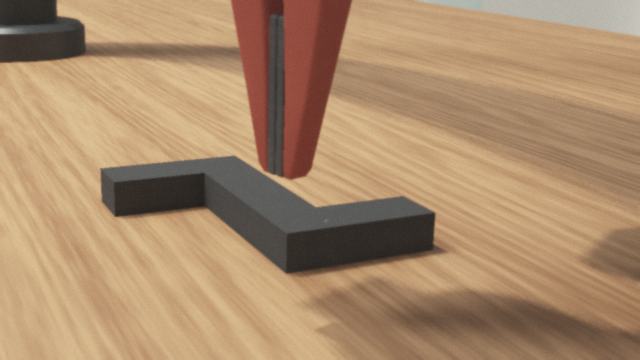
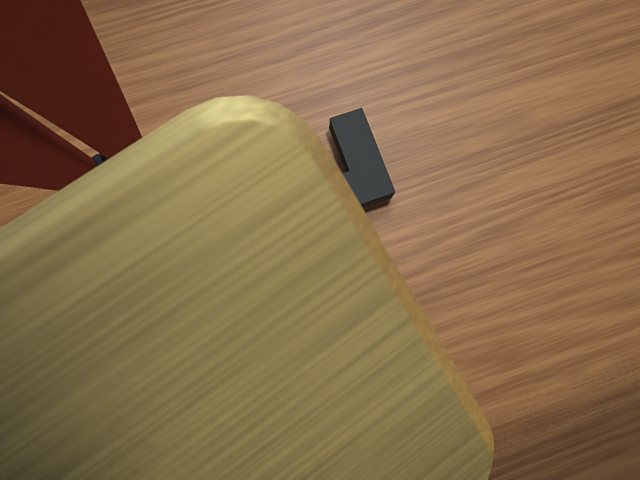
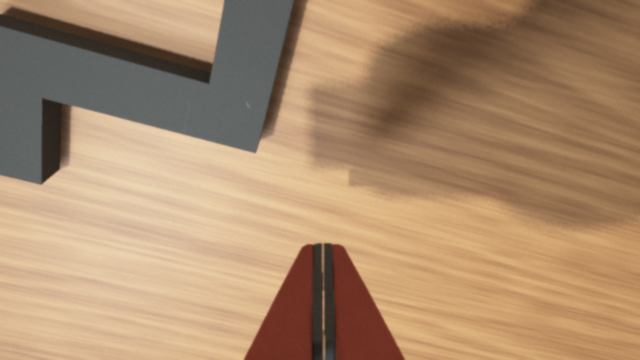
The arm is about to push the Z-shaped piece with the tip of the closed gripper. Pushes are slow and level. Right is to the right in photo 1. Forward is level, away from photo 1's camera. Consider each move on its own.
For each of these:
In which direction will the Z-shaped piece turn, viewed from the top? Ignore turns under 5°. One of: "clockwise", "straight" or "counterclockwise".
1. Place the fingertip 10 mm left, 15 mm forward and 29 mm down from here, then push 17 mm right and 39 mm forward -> counterclockwise
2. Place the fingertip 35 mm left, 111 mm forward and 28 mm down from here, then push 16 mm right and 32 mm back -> straight
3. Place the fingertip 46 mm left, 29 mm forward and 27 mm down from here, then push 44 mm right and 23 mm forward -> counterclockwise
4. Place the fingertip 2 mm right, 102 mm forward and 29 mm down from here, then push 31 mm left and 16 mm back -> counterclockwise
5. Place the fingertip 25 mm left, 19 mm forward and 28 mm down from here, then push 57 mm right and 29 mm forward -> counterclockwise
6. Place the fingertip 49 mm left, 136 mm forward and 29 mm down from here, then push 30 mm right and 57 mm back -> straight
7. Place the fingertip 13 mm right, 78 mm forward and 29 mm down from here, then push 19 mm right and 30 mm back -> clockwise
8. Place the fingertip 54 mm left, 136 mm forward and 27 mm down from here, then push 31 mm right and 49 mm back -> straight
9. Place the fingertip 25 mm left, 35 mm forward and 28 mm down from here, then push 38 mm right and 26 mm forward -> counterclockwise
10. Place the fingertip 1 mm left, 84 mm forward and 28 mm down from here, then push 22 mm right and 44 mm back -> clockwise
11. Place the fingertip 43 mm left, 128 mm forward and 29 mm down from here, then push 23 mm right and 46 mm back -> straight
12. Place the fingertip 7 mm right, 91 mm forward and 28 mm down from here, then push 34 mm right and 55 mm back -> clockwise
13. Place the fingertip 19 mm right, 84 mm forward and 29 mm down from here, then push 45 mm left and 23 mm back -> counterclockwise
